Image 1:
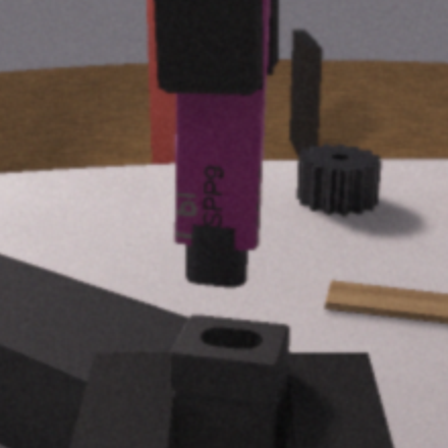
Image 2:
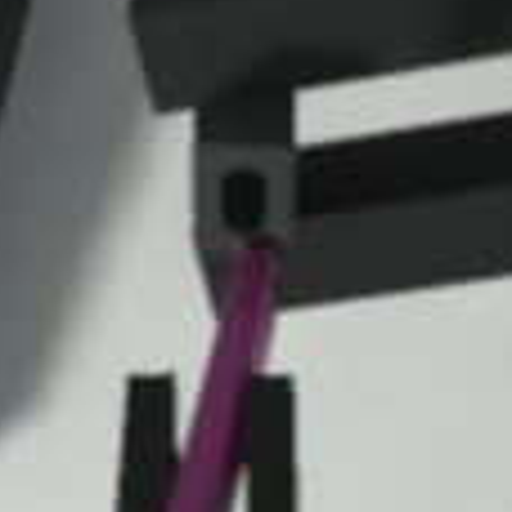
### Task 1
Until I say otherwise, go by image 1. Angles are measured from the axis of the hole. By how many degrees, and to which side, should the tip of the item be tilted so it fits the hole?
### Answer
2° to the right
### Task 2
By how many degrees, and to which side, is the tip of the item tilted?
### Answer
2° to the left
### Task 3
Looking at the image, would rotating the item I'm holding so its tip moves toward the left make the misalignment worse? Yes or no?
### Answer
Yes
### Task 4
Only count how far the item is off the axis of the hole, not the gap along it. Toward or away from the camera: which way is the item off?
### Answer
Toward the camera
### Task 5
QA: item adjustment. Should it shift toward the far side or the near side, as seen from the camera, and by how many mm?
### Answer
Far side, 1.9 mm
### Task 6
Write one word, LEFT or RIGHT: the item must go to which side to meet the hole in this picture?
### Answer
RIGHT
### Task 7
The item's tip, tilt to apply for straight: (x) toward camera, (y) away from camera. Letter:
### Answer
y
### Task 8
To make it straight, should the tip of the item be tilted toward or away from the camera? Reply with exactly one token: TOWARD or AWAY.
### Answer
AWAY
